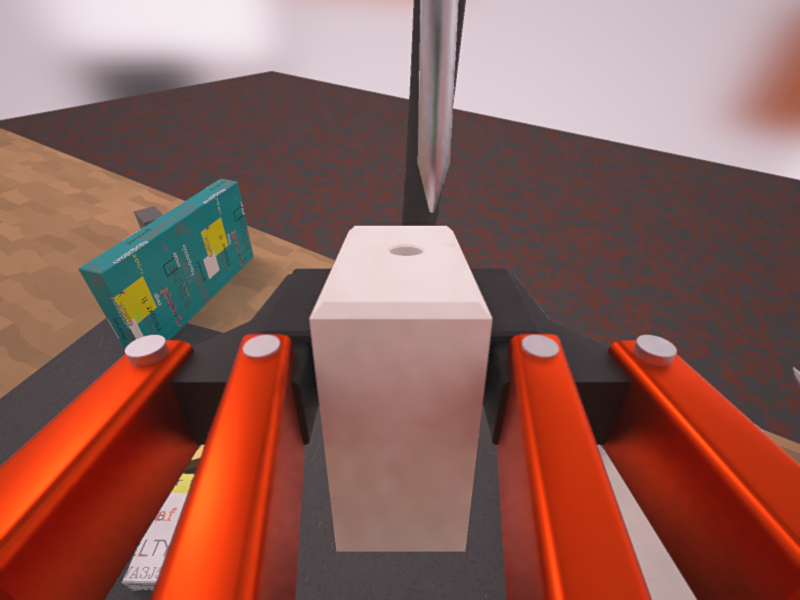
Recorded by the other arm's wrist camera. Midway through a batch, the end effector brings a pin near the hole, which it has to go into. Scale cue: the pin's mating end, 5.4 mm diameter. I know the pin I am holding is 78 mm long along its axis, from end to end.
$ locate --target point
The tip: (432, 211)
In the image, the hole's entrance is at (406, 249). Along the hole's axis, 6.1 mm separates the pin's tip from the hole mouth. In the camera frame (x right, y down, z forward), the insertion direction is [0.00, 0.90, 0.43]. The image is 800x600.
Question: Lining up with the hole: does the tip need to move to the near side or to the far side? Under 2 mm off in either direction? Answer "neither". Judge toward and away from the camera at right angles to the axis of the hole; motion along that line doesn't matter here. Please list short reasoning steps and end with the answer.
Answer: Tip at (432, 211), hole at (406, 249)
Gap along the axis ≈ 6.1 mm
Pushed straight in, it lands at (430, 245)
Its miss has a component of 5.1 px to the far side
Scale that way ≈ 1.69 px/mm
Offset = 5.1 / 1.69 = 3.0 mm
Final answer: Near side

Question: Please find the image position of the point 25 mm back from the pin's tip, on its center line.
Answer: (437, 43)

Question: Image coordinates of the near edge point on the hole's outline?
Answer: (405, 255)

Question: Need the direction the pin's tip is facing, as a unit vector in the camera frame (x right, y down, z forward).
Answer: [0.00, 0.90, 0.43]

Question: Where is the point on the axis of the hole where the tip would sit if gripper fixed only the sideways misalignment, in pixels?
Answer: (406, 215)

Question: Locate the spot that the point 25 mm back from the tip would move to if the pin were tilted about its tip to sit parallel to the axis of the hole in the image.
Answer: (437, 43)

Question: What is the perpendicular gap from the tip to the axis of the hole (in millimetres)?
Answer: 5.4 mm
